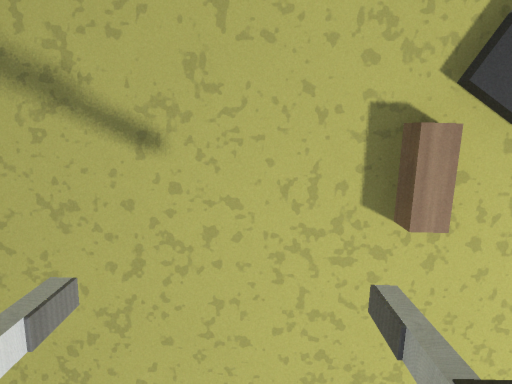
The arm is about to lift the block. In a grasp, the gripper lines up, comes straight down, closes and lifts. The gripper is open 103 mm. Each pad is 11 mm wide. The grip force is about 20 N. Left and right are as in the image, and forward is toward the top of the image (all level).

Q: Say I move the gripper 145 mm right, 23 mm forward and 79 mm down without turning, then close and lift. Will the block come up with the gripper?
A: Yes.
